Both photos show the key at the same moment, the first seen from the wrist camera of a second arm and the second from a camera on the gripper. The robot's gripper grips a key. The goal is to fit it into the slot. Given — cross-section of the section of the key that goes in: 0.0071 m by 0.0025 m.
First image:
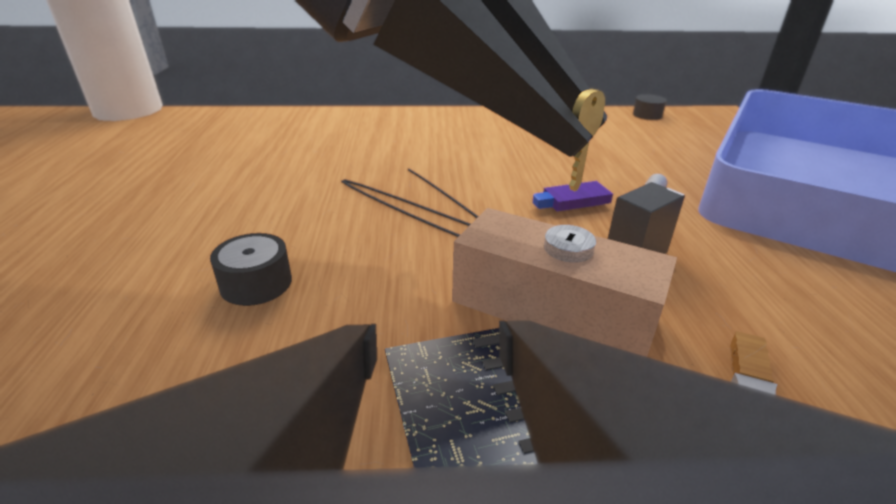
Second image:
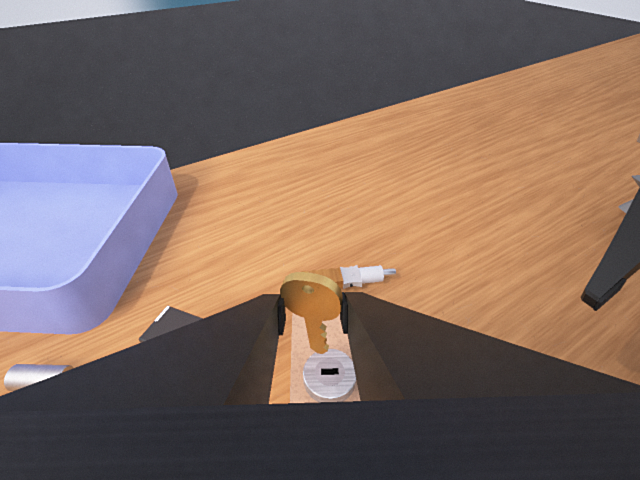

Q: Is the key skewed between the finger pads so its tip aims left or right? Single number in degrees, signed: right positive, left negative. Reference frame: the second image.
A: 5

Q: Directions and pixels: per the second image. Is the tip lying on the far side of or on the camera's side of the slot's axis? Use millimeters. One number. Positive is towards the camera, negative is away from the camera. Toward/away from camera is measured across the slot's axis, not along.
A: 3

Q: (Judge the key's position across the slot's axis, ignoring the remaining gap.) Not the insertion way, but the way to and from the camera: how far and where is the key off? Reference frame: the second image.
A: 3 mm too close to the camera

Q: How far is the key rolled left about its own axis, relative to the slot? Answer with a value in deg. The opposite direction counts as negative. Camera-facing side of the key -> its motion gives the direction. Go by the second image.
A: 16

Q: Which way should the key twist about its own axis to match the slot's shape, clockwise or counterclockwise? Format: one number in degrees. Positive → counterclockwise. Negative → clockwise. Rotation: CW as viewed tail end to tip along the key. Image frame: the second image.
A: 16

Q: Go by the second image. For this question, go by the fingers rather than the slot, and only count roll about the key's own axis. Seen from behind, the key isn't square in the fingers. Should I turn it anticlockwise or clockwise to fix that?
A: anticlockwise

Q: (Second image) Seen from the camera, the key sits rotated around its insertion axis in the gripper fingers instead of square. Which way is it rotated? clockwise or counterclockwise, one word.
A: clockwise

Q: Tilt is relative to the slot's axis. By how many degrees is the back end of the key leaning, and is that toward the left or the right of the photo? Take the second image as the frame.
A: 5°, toward the left.

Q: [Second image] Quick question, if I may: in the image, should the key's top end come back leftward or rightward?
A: It should come back 5° rightward.
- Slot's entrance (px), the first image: (570,237)
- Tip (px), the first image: (573,190)
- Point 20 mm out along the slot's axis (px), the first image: (577,198)
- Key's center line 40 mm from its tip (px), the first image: (590,99)
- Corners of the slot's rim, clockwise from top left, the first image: (569,232), (576,234), (571,241), (564,240)
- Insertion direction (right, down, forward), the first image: [-0.02, 0.83, 0.55]
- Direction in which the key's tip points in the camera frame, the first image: [-0.05, 0.88, 0.48]
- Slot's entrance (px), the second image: (329,371)
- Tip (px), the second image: (320,351)
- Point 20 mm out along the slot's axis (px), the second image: (330,346)
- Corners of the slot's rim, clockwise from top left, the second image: (320,368), (338,368), (338,374), (321,375)
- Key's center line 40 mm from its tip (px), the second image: (309,284)
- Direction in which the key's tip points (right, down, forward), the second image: [0.09, 0.73, 0.68]
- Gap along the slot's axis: 22 mm
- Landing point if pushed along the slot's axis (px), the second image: (320,378)
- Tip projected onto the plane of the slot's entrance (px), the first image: (566,231)
